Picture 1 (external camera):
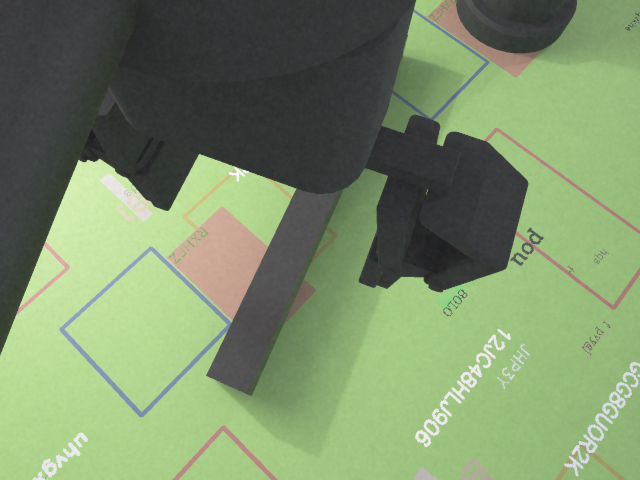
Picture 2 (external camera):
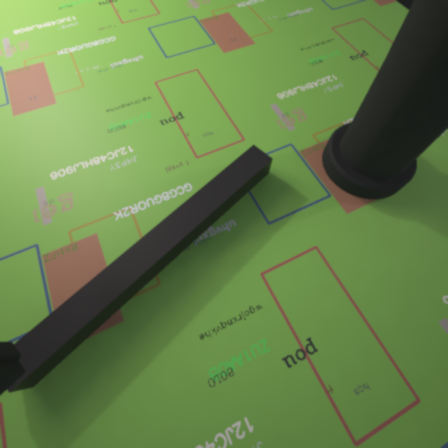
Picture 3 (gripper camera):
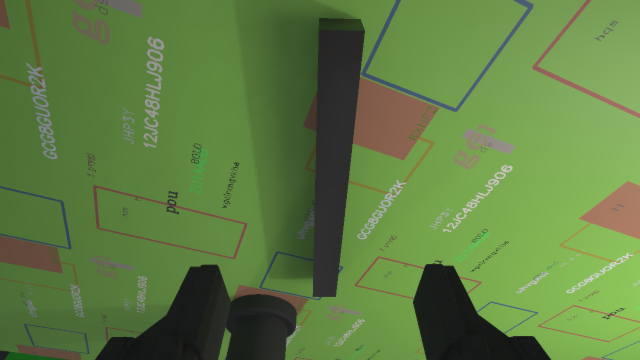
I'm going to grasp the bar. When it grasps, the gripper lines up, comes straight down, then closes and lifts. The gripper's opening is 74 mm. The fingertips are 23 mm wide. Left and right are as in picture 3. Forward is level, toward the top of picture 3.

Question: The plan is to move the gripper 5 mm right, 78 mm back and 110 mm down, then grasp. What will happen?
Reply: The fingers miss it, and close on air.

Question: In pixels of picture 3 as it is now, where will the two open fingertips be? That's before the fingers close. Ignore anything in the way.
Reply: [280, 217] and [373, 217]

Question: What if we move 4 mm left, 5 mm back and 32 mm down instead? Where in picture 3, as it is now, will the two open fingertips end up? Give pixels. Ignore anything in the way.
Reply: [233, 229] and [390, 229]

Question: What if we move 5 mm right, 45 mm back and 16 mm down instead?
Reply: [258, 305] and [402, 305]
